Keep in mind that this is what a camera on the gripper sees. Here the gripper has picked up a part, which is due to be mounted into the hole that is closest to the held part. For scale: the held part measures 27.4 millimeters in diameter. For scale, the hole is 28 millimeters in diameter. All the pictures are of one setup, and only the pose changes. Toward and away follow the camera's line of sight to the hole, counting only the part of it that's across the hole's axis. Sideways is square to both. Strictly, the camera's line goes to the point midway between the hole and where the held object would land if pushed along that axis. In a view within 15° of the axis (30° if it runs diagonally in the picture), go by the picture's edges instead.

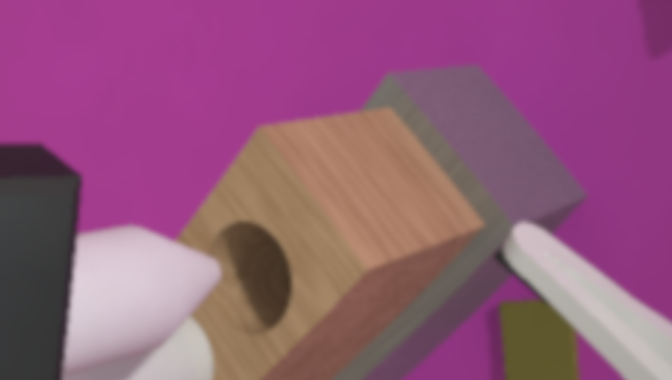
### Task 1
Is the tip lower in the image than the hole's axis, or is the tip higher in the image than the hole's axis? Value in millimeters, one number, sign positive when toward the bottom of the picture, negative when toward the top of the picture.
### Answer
-3.9

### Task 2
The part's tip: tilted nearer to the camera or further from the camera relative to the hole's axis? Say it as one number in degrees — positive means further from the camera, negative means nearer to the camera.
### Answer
1

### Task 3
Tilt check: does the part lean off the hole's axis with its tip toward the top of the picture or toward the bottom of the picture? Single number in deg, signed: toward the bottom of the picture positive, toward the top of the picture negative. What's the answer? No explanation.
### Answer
1

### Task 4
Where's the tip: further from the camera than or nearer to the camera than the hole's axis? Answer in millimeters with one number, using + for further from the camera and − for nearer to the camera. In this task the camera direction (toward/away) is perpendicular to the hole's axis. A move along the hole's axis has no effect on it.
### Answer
-5.2

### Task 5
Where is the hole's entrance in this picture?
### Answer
[248, 278]

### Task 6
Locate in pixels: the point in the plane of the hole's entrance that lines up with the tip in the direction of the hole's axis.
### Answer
[259, 257]

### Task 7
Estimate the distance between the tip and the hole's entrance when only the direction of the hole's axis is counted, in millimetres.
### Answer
18.6 mm

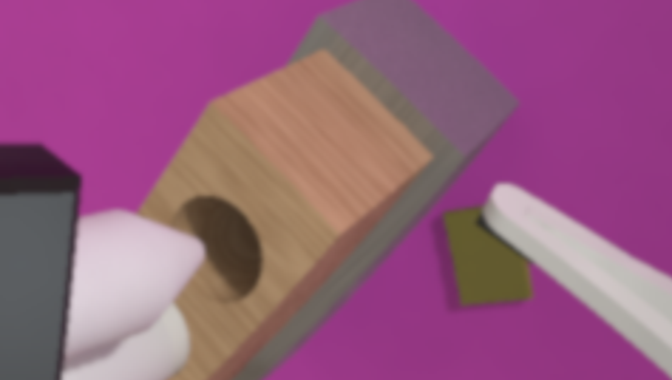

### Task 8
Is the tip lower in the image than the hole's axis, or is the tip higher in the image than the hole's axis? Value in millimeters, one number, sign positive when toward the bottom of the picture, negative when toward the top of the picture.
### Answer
-2.4

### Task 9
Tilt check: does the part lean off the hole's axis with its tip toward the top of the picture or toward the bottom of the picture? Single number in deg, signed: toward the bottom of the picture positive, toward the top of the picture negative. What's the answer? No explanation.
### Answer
10

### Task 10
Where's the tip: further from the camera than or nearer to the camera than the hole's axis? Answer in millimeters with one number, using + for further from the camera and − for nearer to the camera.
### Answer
-5.0

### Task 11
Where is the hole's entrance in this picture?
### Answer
[215, 249]

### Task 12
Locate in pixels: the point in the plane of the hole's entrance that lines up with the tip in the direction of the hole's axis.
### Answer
[223, 232]

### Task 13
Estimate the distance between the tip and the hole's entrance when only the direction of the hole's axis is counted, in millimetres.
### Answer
13.5 mm

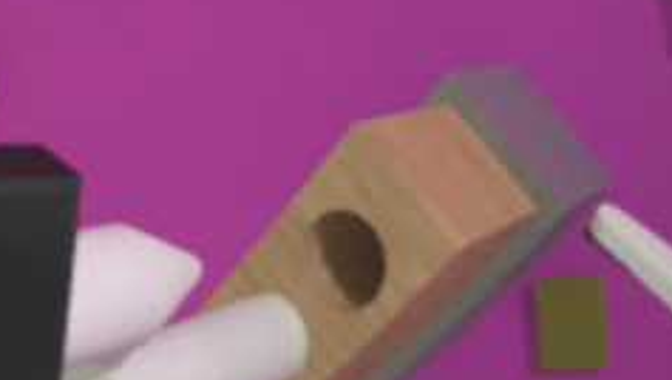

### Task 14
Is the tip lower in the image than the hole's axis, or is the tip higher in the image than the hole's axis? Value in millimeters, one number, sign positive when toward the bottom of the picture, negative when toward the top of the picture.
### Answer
-10.9

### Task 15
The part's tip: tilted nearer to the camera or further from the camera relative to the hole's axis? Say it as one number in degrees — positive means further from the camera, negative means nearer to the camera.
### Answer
1

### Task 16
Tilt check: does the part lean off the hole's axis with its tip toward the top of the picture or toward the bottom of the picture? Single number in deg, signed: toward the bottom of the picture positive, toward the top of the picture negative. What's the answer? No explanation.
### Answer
2

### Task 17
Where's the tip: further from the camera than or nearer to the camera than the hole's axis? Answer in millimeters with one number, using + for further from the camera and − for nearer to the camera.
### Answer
5.5

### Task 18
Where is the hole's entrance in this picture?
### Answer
[342, 261]

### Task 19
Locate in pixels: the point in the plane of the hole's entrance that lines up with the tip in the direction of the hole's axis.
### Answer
[315, 228]

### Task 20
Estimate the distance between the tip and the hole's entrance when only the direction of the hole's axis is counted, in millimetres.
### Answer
55.9 mm

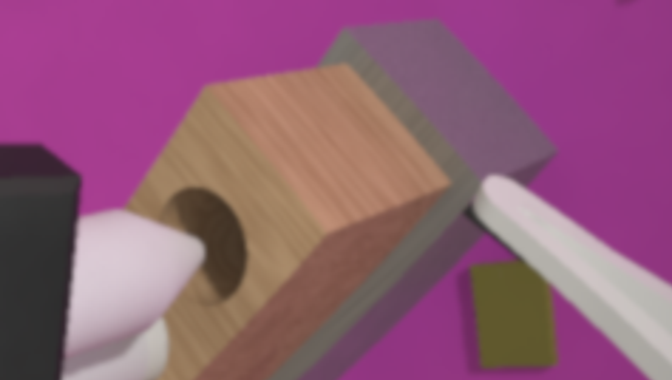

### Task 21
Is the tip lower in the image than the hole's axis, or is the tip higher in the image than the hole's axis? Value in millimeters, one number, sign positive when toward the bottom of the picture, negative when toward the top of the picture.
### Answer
0.7

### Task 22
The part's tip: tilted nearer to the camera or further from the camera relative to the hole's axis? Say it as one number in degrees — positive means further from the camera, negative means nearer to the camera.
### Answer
1

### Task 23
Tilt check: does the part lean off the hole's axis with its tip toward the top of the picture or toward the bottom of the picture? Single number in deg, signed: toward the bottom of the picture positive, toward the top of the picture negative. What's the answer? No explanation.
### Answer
1

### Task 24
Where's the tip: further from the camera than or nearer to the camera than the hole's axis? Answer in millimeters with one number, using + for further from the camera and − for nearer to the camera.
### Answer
2.5

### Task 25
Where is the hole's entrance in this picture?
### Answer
[200, 246]

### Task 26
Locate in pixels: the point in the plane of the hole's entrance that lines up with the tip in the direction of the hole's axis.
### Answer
[193, 251]

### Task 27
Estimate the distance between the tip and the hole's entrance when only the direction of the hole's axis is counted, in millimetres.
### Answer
0.2 mm

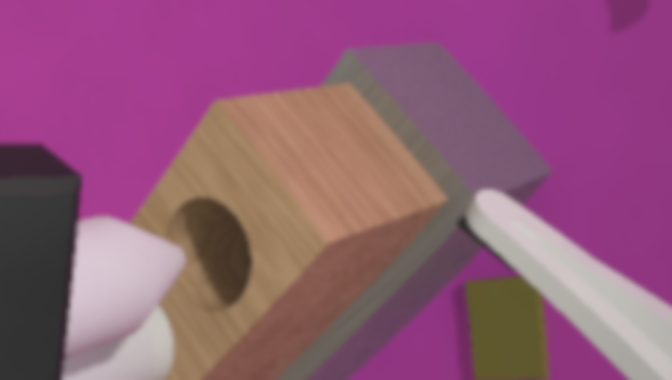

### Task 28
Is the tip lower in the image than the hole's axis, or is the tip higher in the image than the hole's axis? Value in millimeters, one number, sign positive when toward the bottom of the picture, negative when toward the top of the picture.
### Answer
-1.2

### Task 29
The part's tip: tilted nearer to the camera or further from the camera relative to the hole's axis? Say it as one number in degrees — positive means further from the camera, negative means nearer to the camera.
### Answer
4

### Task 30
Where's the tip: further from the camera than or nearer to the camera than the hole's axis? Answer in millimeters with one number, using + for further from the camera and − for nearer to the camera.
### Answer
2.8

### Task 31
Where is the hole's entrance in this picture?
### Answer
[206, 254]

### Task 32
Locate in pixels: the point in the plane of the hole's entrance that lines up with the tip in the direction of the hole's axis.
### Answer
[197, 252]

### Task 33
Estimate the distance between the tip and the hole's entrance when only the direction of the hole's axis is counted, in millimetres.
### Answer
8.9 mm

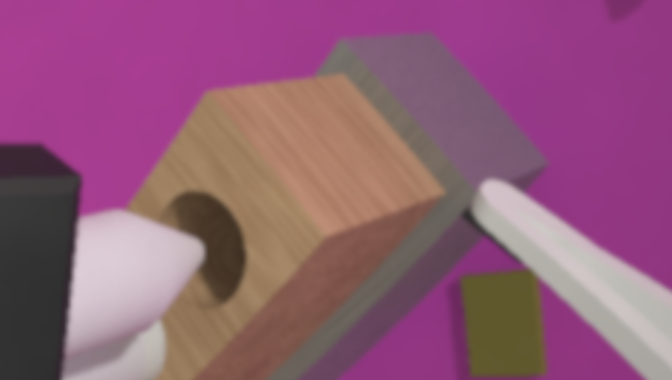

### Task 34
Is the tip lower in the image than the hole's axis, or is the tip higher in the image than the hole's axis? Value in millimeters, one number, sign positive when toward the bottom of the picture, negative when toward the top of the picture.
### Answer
0.0

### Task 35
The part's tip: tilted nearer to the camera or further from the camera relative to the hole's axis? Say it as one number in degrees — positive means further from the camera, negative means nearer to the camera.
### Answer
0

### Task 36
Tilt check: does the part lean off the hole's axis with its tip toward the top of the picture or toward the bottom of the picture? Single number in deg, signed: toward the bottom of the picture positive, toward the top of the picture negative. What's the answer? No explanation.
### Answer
0

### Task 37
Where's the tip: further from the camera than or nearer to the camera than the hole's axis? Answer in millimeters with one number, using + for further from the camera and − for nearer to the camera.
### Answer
0.0

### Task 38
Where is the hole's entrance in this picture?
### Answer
[199, 250]

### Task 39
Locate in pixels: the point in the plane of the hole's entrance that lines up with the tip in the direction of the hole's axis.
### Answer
[199, 250]

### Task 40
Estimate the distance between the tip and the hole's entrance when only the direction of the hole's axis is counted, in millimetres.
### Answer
2.4 mm

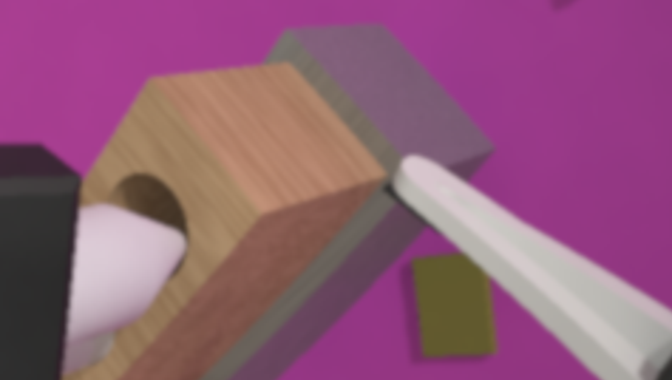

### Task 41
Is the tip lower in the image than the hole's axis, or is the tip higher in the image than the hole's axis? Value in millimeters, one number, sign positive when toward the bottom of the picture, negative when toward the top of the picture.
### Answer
5.3

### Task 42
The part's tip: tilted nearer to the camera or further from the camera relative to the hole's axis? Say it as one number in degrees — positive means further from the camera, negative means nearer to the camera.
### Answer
2

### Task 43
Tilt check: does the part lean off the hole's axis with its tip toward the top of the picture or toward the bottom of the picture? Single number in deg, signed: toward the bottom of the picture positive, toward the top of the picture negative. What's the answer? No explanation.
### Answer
-1

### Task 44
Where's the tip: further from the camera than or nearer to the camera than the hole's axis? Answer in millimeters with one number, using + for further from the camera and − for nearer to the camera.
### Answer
-9.9

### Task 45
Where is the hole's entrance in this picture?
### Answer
[145, 229]

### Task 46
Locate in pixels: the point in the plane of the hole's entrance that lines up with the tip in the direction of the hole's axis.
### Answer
[179, 242]

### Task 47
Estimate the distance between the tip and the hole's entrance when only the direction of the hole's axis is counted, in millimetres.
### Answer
1.9 mm
